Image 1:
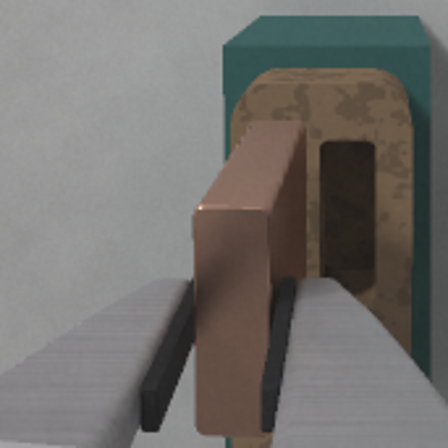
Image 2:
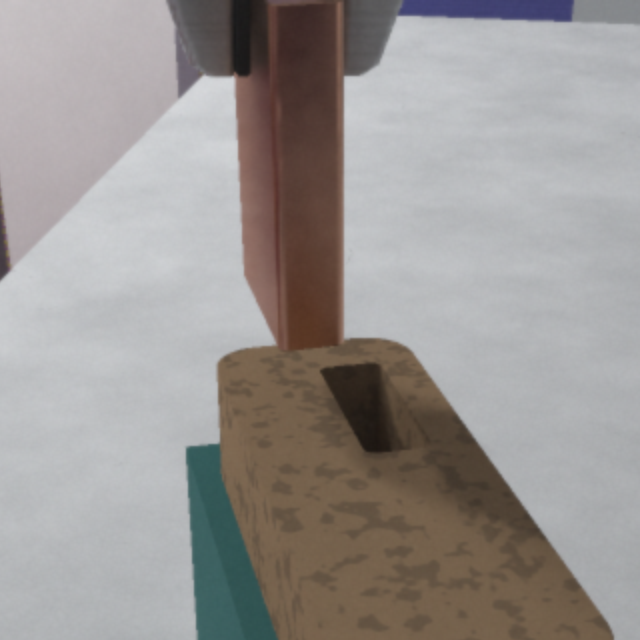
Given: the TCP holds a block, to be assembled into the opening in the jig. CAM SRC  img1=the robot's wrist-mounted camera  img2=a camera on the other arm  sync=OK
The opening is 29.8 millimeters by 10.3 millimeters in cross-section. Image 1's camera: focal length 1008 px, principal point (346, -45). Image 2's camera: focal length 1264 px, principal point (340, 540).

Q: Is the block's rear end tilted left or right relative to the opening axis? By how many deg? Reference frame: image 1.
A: 1° left
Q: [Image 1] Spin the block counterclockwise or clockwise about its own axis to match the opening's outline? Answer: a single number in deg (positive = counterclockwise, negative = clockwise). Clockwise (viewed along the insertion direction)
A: 0
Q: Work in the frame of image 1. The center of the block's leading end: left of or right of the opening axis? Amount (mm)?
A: 12.4 mm left
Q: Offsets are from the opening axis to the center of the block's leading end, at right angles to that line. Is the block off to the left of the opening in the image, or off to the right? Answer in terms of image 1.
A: It's off to the left.
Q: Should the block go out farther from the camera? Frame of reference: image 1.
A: Yes
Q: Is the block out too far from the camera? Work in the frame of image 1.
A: No
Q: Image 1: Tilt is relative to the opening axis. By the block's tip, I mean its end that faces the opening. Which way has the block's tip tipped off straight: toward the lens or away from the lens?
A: Toward the lens, by 2°.
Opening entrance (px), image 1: (347, 222)
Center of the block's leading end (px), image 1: (278, 205)
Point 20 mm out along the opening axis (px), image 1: (343, 259)
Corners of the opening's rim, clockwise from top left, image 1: (319, 140), (376, 140), (375, 304), (319, 303)
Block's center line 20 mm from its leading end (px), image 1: (261, 248)
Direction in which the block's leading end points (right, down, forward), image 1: [0.06, -0.07, 1.00]
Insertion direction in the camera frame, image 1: [0.03, -0.03, 1.00]
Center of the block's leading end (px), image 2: (291, 307)
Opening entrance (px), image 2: (373, 405)
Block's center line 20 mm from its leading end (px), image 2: (287, 175)
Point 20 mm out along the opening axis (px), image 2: (376, 280)
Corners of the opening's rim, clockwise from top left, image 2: (317, 367), (379, 362), (434, 446), (365, 454)
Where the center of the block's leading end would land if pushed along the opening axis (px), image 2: (291, 392)
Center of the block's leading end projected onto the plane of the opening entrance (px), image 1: (286, 183)
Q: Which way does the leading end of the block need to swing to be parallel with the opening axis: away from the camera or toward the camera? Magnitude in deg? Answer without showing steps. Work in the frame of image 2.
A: 2° toward
